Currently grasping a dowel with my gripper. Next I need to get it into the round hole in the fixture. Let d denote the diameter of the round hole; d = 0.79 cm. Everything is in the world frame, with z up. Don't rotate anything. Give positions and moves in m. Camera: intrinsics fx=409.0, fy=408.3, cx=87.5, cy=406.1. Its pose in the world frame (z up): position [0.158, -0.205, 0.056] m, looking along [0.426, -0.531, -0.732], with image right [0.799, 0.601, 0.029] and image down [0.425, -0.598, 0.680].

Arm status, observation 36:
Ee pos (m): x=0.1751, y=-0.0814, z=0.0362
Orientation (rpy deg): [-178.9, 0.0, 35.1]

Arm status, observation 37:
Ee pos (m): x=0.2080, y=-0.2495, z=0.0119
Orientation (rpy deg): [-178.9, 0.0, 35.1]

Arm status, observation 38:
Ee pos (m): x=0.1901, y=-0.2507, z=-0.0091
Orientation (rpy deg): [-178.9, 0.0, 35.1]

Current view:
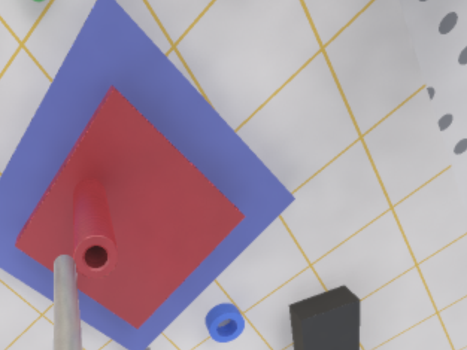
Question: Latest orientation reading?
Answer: [-178.9, 0.0, 35.1]
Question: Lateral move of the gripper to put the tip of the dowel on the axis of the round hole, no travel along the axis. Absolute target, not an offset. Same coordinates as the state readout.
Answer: x=0.1995, y=-0.2457, z=-0.0091
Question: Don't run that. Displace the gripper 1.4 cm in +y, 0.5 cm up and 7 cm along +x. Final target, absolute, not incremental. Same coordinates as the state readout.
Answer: x=0.2601, y=-0.2367, z=-0.0041
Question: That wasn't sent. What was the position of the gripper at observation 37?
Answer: x=0.2080, y=-0.2495, z=0.0119
